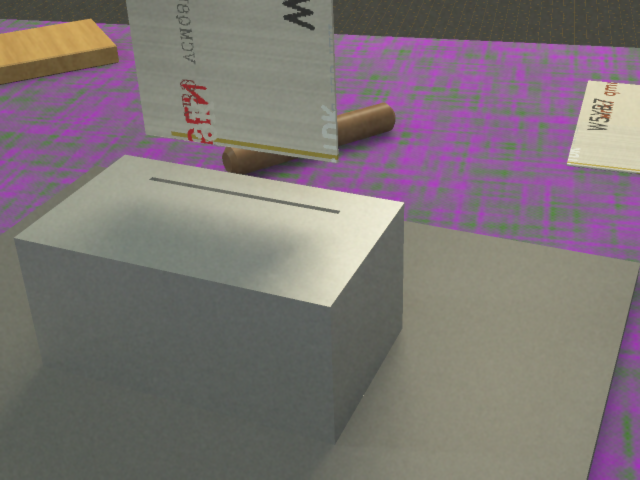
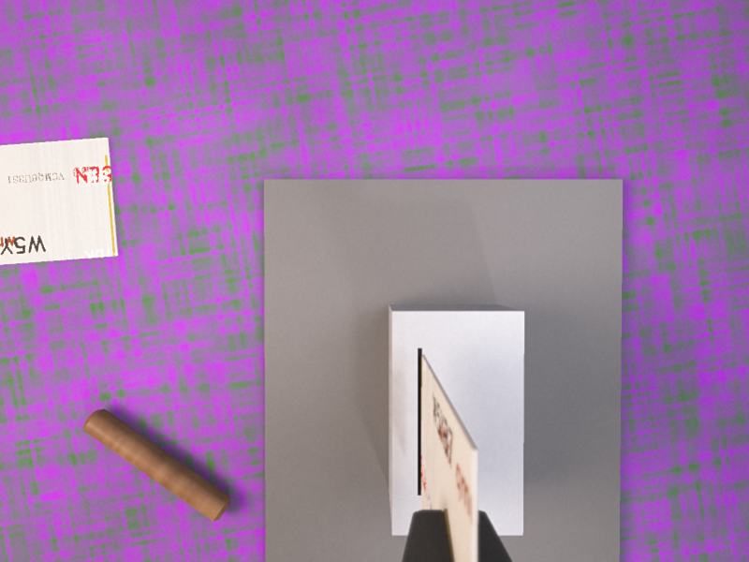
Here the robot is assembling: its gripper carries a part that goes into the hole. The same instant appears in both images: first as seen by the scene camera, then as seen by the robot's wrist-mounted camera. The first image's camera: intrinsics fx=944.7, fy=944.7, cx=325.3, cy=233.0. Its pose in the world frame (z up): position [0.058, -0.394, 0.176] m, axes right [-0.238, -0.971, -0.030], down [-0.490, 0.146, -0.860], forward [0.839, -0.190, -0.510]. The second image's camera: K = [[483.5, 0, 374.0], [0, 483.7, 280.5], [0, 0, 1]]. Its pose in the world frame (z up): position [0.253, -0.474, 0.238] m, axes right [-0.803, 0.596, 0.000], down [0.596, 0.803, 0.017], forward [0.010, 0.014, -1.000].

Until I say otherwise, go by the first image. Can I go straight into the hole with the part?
Yes. It's lined up and straight, so guide it straight in.
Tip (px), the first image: [238, 147]
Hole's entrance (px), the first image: [241, 194]
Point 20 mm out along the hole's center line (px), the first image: [235, 123]
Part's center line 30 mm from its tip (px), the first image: [227, 32]
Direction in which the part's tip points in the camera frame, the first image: [0.04, 0.86, 0.51]
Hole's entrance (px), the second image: [419, 421]
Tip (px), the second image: [422, 433]
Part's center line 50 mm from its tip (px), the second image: [443, 505]
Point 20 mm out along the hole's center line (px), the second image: [425, 440]
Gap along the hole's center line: 13.3 mm
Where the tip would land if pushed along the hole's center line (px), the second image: [419, 421]
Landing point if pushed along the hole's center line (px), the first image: [242, 194]
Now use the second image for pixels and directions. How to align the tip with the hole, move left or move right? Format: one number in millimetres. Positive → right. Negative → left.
0.2
